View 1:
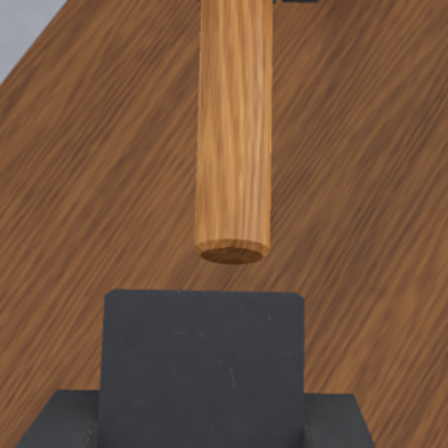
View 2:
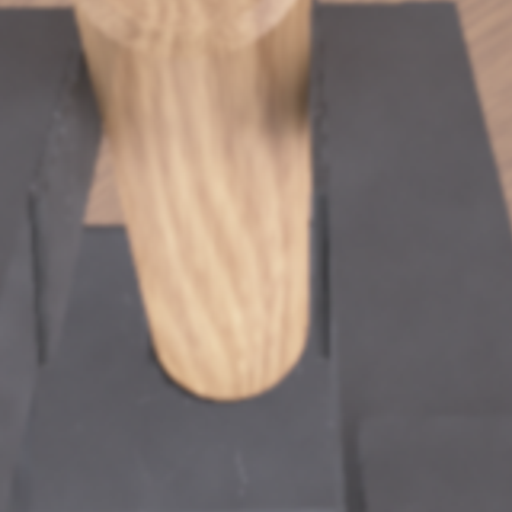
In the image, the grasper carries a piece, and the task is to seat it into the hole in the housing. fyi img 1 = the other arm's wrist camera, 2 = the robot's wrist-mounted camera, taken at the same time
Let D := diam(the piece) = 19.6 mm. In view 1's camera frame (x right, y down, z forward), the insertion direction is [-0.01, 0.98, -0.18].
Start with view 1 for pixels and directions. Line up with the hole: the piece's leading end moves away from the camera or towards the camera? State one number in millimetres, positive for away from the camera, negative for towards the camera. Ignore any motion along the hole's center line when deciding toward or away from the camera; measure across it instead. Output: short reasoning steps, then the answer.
View 1: tip at (231, 256), hole at (224, 312)
View 2: tip at (230, 325), hole at (221, 322)
Let g be the gap along the axis, d the offset away from view 1's camera, and s the offset to the right in view 1
s ≈ 1.5 mm
In view 1 it looks 14.6 mm out along the axis: 0.98 g - 0.2 d = 14.6
In view 2 it looks -0.5 mm out along the axis: 0.28 g + 0.95 d - 0.11 s = -0.5
Solving: g = 14.0 mm, d = -4.5 mm
So: 4.5

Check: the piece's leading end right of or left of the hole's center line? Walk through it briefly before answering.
Tip at (231, 256), hole at (224, 312)
Gap along the axis ≈ 14.0 mm
Pushed straight in, it lands at (230, 309)
Its miss has a component of 6.0 px right
Scale that way ≈ 3.88 px/mm
Offset = 6.0 / 3.88 = 1.5 mm
So: right
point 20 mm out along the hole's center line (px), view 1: (226, 239)
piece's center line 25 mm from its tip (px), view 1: (233, 165)
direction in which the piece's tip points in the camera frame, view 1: [-0.01, 0.98, -0.18]
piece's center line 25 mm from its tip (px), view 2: (223, 264)
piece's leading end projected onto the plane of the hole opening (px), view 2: (233, 354)

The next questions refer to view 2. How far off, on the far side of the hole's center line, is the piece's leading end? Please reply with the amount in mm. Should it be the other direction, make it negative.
-4.7

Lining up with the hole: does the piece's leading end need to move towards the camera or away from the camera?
away
